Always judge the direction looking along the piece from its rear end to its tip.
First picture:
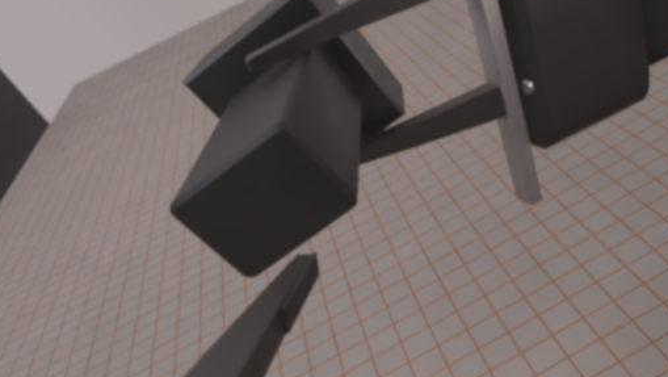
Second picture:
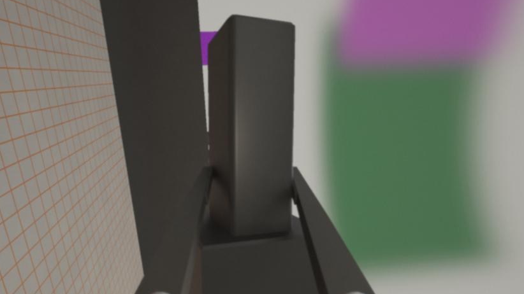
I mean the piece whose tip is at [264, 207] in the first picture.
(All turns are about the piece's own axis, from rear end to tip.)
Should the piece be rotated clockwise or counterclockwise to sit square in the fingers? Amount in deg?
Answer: counterclockwise, 20°

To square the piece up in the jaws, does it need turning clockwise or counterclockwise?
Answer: counterclockwise
